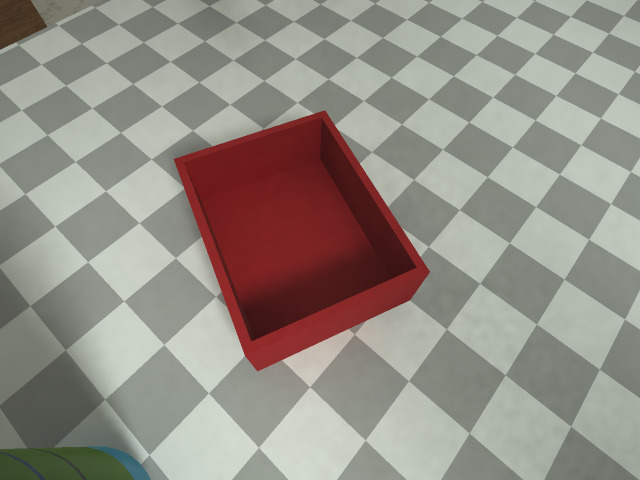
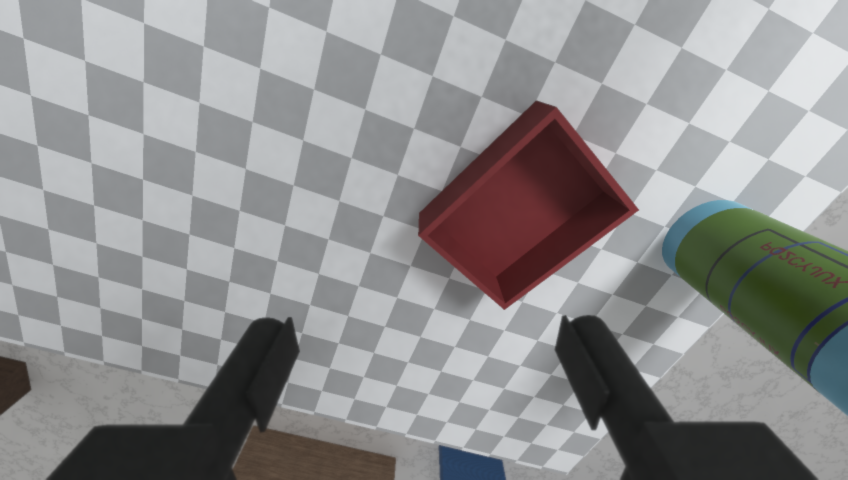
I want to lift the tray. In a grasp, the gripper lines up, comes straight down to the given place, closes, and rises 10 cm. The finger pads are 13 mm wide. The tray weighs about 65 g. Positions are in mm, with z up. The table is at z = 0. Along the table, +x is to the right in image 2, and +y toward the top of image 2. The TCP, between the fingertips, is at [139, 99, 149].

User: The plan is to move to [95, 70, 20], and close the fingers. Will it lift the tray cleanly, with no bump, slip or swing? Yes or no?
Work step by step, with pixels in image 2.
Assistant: Open fingertips: [302, 231] and [416, 230]
Their height above the table: 20 mm
Way in: a finger hits the tray at [418, 235].
Answer: No

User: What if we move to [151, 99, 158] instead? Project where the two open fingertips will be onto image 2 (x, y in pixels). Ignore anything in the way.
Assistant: [333, 357] and [617, 355]

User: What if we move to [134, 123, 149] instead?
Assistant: [261, 261] and [555, 258]

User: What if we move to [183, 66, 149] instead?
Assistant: [448, 410] and [676, 409]
